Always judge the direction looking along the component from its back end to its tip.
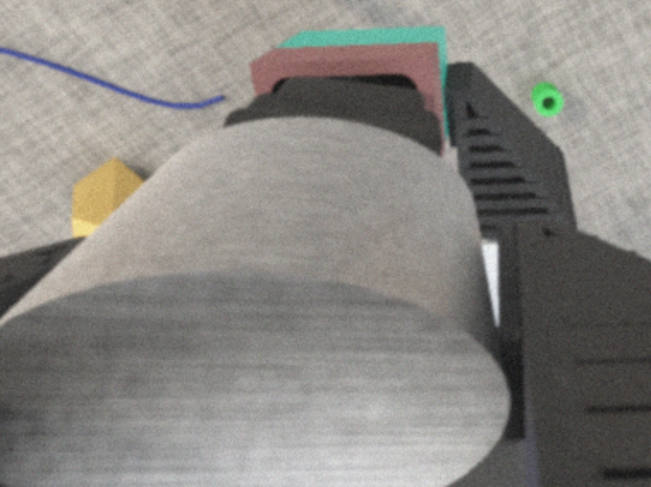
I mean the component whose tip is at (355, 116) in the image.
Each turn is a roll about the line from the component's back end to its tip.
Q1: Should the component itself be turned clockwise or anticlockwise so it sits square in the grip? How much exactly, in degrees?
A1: 12° anticlockwise
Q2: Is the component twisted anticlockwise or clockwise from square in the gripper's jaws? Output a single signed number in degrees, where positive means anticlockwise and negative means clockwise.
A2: -12
